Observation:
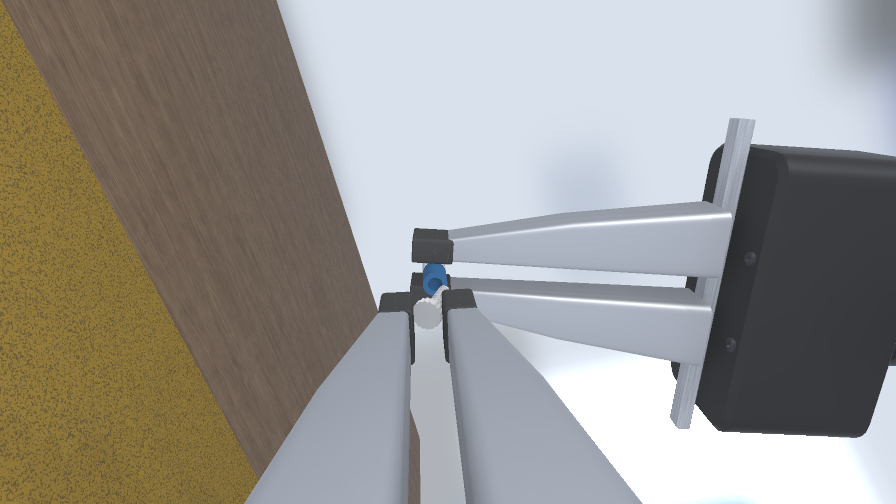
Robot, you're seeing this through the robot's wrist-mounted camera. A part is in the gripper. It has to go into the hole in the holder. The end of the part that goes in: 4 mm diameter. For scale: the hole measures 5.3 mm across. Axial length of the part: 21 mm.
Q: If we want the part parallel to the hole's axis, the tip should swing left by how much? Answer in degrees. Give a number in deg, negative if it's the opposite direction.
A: +18

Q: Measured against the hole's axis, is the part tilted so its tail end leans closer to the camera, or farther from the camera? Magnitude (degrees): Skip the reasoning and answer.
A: 1° farther

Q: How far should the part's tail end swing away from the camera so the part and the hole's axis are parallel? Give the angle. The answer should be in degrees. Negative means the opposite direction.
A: -1

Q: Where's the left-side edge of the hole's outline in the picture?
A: (428, 285)

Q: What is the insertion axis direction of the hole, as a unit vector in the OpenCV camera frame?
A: [-0.05, -0.28, 0.96]

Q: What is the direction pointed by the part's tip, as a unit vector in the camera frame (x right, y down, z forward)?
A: [0.26, -0.31, 0.91]

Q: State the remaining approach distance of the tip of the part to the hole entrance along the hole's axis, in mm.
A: 12.4 mm

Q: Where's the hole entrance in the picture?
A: (435, 284)

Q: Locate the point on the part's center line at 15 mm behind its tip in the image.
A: (431, 308)

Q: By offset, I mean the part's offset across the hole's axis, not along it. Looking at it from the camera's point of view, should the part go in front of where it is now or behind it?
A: behind

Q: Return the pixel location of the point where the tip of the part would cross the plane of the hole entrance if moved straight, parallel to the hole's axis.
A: (442, 278)

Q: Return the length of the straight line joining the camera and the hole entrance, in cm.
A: 20.2 cm

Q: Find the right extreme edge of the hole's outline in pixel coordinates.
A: (442, 283)

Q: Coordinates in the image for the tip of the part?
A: (444, 290)
